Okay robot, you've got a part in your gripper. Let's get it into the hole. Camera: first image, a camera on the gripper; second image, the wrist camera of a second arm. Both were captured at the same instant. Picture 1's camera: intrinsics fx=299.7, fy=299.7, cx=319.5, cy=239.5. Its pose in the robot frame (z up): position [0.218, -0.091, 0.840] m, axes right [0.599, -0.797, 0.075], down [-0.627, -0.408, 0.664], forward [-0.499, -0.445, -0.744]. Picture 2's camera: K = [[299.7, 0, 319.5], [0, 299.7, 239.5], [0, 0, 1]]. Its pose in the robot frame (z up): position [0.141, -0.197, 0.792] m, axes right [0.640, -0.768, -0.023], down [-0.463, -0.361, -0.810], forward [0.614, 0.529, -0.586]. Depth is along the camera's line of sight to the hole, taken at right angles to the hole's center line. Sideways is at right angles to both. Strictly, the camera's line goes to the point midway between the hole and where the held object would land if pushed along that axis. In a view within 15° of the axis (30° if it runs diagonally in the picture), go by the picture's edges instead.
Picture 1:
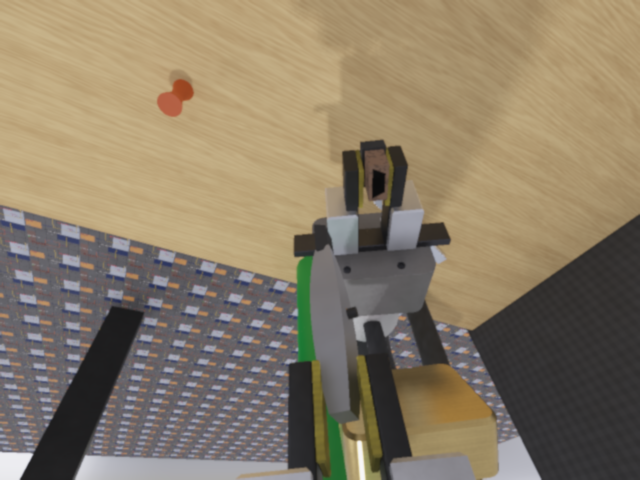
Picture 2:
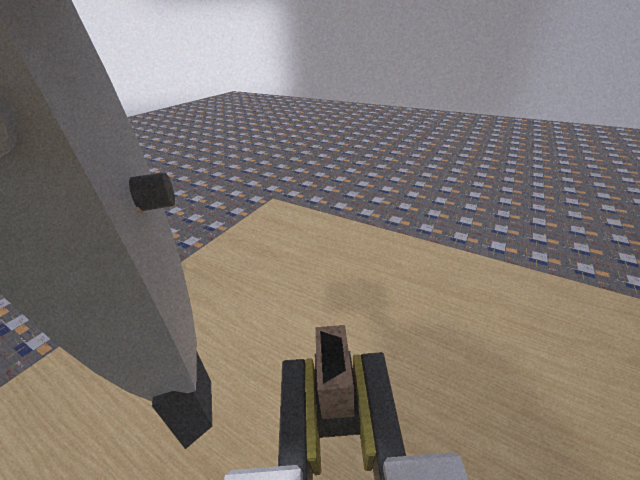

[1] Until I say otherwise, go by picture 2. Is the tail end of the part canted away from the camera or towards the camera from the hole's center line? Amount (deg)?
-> 2° towards
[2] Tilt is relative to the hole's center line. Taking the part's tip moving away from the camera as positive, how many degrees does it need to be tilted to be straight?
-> -2°
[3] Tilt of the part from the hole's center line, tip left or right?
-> left
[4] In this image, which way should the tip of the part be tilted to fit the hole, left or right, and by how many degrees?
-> Right, 2 degrees
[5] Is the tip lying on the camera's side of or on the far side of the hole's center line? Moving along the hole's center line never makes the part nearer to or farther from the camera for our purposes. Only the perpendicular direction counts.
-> camera's side
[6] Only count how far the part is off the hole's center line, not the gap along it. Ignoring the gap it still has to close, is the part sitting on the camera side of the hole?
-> Yes
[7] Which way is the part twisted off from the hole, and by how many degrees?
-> Counterclockwise, 15°
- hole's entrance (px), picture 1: [378, 183]
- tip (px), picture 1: [323, 232]
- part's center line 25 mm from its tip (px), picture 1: [328, 270]
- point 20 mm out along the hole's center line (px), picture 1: [386, 207]
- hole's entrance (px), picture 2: [332, 354]
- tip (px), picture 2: [200, 407]
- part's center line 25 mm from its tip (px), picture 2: [157, 333]
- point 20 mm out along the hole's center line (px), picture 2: [328, 305]
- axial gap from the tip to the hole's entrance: 1.20 cm
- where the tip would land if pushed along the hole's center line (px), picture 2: [216, 433]
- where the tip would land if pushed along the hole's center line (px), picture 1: [323, 218]
